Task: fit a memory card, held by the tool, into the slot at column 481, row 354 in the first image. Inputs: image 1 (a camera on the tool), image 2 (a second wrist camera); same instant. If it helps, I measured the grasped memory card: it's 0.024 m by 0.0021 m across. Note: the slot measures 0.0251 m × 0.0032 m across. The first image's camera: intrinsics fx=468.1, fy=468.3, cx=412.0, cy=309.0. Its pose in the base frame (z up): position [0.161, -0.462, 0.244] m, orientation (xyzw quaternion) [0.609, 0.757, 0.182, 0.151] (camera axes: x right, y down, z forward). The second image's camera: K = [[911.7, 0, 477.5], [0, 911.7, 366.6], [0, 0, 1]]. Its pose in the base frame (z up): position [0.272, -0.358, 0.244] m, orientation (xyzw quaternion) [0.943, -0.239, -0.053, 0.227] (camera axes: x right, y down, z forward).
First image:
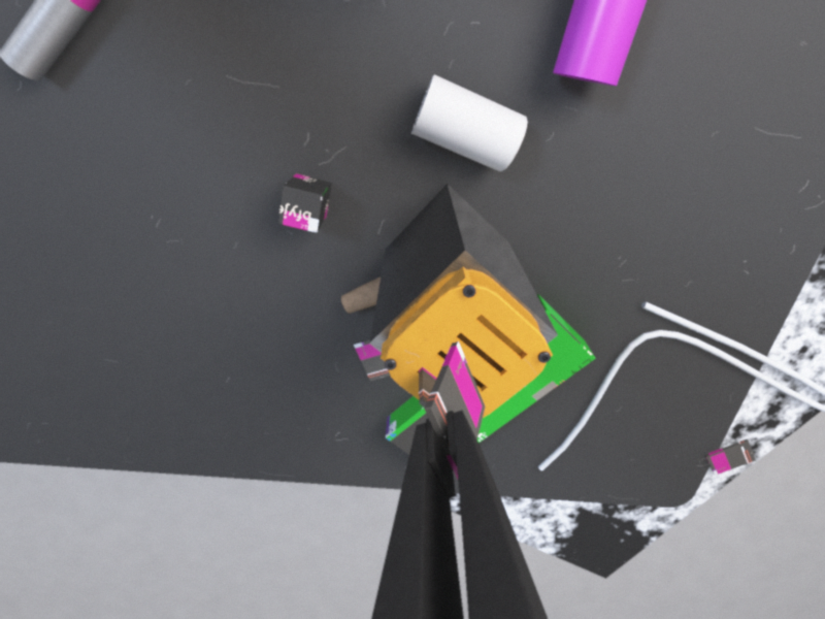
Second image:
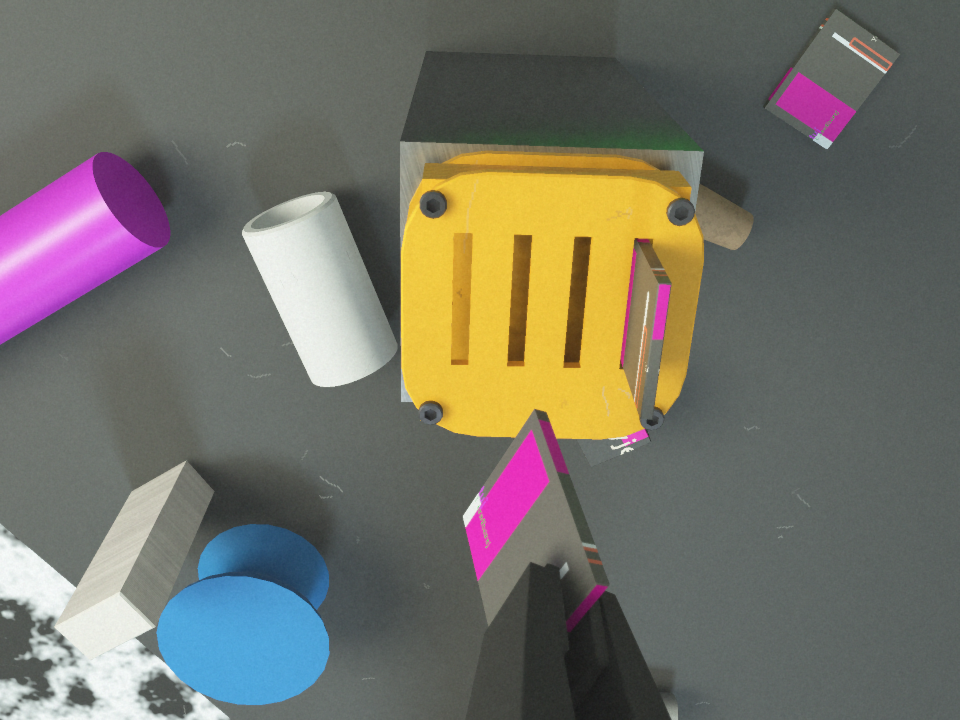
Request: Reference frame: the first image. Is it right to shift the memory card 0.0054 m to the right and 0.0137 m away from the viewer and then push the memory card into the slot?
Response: No. Tilt the memory card's back end 16 degrees to the right and 4 degrees away from the viewer, pivoting on its leading end. Roll it 24 degrees anticlockwise, as seen from its back end. Then make that move, and push it straight in.
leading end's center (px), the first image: [469, 375]
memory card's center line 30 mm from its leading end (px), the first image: [447, 441]
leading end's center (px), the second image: [502, 465]
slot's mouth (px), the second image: [519, 302]
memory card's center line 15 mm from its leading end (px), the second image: [524, 540]
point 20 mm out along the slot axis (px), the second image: [526, 352]
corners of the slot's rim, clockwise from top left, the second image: [514, 234], [533, 235], [524, 366], [507, 366]
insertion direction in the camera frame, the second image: [-0.01, -0.45, 0.89]
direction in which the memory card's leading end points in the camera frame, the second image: [-0.19, -0.63, 0.76]
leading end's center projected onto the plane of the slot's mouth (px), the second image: [497, 374]
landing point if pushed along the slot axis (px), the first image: [460, 326]
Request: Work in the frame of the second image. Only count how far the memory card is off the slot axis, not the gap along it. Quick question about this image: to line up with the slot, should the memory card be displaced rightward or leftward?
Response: It should be displaced rightward.
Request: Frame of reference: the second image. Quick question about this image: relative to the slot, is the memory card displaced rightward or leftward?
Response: It's displaced leftward.
